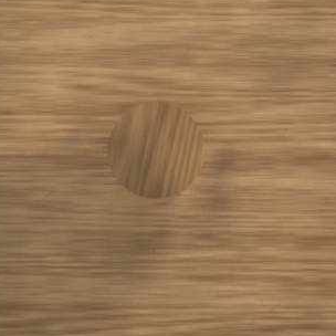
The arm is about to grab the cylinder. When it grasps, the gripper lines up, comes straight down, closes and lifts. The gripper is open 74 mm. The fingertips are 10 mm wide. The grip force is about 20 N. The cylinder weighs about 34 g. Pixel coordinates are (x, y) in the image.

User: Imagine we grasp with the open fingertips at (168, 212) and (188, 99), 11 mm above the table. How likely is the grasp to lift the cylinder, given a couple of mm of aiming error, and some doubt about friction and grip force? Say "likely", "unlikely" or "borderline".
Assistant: borderline
